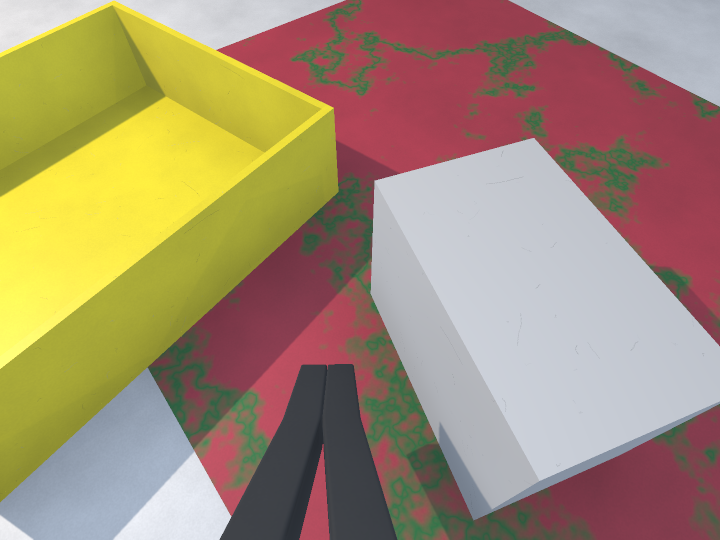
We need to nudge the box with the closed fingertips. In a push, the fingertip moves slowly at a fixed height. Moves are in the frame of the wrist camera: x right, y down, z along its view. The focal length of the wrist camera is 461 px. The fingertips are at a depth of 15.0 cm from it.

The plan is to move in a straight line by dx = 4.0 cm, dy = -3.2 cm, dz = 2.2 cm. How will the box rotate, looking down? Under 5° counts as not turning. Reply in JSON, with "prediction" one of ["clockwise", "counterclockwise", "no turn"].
{"prediction": "clockwise"}

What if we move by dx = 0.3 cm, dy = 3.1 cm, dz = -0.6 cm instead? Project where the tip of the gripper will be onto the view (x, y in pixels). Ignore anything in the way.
(335, 480)

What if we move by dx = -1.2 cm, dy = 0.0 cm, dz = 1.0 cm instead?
(294, 371)
